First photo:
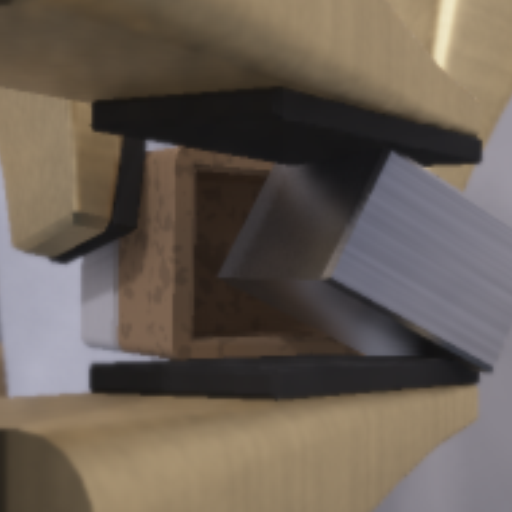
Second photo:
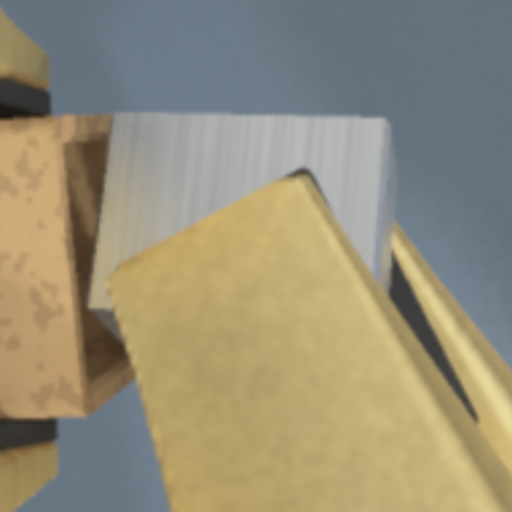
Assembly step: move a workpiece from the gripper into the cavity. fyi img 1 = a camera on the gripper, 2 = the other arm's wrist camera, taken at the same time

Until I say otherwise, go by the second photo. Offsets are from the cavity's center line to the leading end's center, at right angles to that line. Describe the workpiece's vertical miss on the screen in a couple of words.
Too far up
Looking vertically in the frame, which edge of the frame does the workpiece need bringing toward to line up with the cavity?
The bottom edge
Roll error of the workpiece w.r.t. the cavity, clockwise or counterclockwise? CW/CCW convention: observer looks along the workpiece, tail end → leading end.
Clockwise
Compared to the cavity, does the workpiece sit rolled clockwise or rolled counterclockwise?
Clockwise
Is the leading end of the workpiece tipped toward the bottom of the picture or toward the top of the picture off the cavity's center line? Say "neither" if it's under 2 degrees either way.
Up
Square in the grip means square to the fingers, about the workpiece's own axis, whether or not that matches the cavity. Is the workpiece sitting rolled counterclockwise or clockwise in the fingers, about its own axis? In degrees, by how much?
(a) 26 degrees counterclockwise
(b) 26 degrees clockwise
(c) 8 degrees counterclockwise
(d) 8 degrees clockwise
b
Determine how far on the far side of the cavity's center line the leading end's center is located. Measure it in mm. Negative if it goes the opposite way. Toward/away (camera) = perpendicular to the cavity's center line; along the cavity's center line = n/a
0
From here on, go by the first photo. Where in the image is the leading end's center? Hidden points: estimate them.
(323, 262)
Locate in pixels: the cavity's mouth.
(299, 258)
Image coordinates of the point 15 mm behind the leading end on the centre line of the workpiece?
(393, 262)
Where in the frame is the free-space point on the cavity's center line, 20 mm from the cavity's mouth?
(413, 258)
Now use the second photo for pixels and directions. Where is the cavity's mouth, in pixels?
(104, 256)
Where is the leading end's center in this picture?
(115, 233)
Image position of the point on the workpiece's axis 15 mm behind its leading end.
(281, 239)
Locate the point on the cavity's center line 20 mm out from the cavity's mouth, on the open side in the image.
(326, 242)
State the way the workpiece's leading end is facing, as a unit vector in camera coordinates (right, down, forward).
[-0.98, -0.05, 0.18]
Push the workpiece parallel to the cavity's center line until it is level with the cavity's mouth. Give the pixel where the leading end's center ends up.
(103, 233)
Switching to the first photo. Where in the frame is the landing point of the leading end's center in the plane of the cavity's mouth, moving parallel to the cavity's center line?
(317, 262)
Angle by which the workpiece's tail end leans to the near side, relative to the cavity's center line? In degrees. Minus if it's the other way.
6
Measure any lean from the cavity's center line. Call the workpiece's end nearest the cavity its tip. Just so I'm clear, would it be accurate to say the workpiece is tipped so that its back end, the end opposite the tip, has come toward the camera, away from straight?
Yes
